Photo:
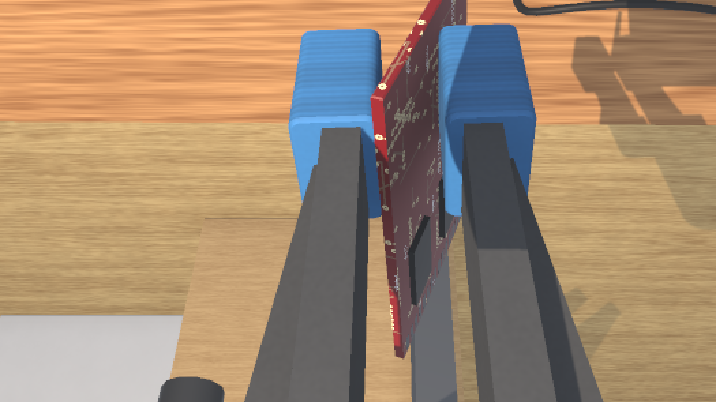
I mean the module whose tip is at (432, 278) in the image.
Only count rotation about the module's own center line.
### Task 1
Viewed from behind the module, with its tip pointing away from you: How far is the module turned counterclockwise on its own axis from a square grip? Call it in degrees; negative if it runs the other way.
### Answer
-22
